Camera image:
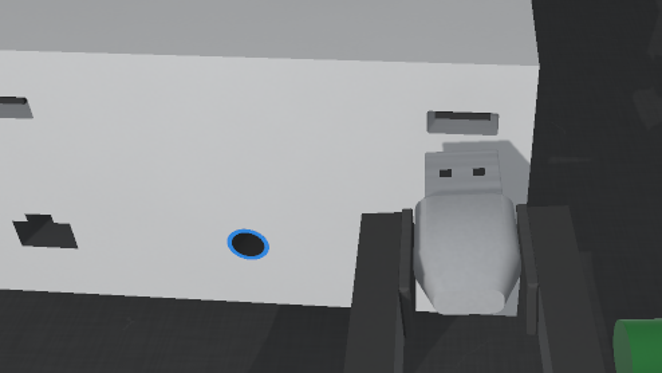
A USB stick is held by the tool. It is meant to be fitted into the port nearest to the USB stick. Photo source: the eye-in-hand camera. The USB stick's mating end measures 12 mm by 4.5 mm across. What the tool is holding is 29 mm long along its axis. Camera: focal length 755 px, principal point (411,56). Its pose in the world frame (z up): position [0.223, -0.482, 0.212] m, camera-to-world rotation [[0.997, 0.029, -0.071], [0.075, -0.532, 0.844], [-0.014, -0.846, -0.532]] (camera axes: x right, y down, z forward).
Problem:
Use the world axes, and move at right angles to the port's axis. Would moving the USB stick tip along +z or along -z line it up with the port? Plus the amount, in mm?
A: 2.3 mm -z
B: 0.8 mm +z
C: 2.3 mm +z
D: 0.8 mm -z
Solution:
C
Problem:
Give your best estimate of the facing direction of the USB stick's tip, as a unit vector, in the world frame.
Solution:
[-0.05, 1.00, -0.01]
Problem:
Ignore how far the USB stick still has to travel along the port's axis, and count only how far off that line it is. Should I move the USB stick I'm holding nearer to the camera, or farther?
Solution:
I should move it nearer.
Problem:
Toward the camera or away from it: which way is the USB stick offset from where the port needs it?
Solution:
Away
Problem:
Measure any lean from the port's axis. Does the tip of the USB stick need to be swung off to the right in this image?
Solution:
Yes.
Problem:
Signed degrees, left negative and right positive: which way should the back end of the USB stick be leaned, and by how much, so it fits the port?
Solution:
-3°
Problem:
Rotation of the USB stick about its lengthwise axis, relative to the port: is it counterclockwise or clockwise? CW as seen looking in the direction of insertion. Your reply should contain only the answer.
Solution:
Counterclockwise
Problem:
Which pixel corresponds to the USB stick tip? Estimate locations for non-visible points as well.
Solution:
(461,160)
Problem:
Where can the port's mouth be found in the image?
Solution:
(462,123)
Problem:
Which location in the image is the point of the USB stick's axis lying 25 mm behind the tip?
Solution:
(467,276)
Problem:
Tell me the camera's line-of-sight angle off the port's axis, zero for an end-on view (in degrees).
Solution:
37 degrees
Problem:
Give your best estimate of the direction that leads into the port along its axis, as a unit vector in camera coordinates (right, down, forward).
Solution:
[0.08, -0.53, 0.84]
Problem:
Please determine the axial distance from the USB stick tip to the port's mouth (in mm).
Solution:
7.2 mm
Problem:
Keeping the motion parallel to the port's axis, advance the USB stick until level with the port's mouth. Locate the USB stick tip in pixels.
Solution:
(462,133)
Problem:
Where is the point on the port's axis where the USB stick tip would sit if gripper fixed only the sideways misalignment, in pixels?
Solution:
(461,149)
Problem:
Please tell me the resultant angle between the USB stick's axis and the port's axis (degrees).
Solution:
3 degrees
